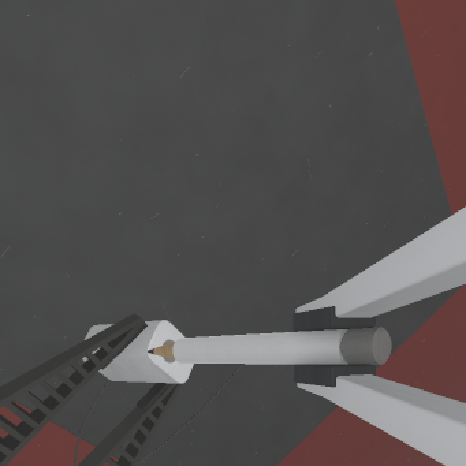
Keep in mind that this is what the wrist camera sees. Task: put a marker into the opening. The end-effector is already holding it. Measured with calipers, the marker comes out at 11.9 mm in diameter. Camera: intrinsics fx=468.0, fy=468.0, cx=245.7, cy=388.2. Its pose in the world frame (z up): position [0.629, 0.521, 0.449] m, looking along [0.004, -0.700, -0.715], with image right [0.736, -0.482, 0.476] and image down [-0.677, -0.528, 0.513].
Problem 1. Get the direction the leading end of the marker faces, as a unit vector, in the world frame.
[-0.50, -0.11, -0.86]

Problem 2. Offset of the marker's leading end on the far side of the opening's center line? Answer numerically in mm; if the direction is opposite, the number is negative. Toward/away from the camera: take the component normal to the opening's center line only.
-21.4

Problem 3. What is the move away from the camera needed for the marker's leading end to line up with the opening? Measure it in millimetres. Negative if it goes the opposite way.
21.4

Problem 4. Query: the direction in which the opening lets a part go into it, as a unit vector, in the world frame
[-0.57, 0.00, -0.82]

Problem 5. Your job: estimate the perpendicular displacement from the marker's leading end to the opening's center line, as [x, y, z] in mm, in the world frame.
[10.4, -17.2, -7.3]

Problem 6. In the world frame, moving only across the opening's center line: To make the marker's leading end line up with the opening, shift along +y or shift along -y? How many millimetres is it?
17.2 mm -y

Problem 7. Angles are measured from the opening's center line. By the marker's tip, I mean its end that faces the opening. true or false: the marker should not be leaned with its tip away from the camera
true

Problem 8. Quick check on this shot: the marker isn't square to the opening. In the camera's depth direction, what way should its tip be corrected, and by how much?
Toward the camera, 8°
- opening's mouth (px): [169, 351]
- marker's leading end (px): [148, 351]
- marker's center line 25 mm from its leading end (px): [179, 350]
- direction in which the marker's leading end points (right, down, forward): [-0.73, -0.04, 0.69]
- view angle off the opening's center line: 45°
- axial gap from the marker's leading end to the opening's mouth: 6.1 mm
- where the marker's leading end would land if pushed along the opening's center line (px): [140, 351]
